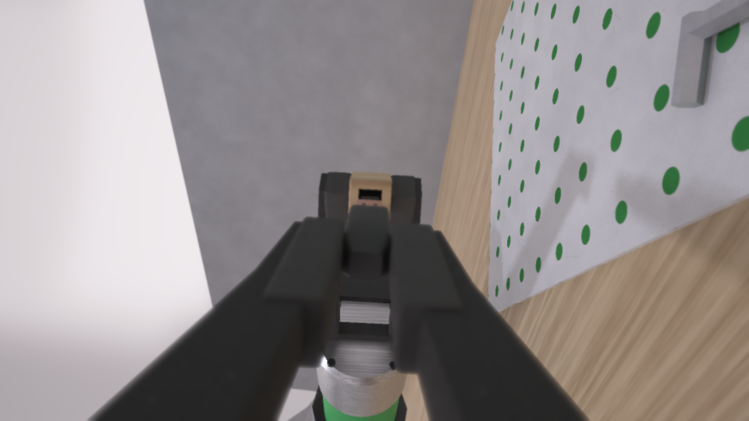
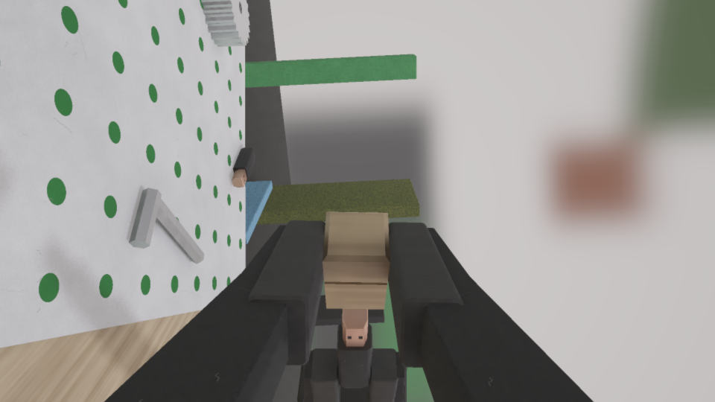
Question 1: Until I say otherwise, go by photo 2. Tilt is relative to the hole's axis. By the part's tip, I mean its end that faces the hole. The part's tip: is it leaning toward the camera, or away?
away
